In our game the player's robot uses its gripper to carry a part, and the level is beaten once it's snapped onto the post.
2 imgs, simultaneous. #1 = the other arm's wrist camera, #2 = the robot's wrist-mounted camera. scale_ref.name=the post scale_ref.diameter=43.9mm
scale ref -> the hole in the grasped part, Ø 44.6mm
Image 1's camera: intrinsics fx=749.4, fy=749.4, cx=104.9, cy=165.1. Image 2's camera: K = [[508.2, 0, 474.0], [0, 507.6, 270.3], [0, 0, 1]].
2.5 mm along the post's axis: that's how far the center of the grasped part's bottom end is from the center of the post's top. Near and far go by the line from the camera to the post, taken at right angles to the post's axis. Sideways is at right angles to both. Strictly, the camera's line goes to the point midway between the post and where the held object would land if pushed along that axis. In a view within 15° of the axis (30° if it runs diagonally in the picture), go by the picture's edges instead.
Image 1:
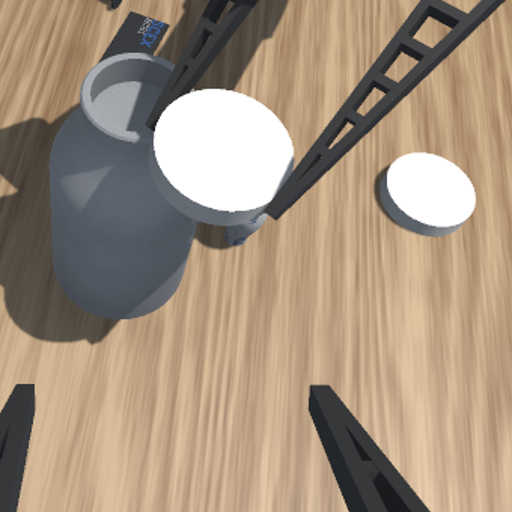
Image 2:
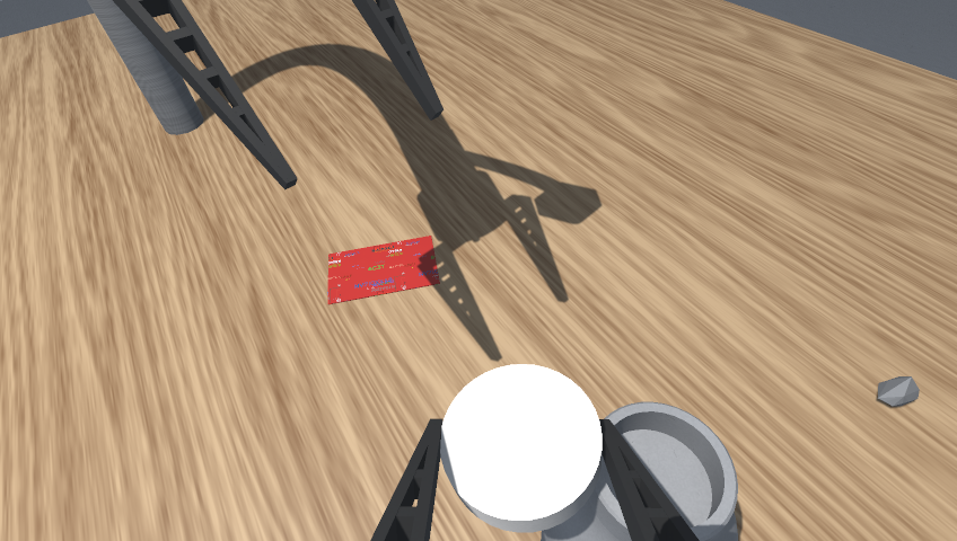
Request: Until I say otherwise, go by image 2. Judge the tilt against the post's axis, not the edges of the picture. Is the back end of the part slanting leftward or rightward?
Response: It slants leftward.
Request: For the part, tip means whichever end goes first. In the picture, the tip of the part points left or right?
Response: right
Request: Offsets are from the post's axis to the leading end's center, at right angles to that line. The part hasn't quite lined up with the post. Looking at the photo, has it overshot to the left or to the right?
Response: It has overshot to the left.
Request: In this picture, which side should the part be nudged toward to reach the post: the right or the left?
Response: It should be nudged toward the right.
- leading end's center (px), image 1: (216, 163)
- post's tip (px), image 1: (138, 94)
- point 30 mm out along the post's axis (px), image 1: (144, 38)
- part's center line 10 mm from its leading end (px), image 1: (223, 149)
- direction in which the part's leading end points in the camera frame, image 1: [-0.11, 0.50, 0.86]
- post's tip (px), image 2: (661, 466)
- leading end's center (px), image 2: (522, 449)
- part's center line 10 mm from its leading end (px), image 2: (519, 435)
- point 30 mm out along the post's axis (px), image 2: (683, 422)
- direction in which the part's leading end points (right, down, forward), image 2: [0.17, 0.66, 0.73]
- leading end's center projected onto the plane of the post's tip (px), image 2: (522, 452)
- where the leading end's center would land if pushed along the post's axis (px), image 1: (215, 167)
